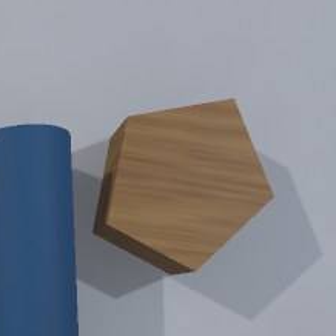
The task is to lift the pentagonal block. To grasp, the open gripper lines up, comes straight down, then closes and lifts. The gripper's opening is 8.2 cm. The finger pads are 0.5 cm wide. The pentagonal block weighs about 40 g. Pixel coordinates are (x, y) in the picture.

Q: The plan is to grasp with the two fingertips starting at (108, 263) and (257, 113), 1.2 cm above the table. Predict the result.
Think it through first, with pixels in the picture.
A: Way in: clear.
The fingers overlap it by 1.2 cm from their tips.
Width at the pads: 5.8 cm
Once gripped, the pads press on it about 20° from head-on.
Weight: about 40 g
Center of mass: (174, 189), 0.2 cm horizontally from the middle of where it's gripped
The pads can hold that.
Answer: It's held firmly, and lifts cleanly.
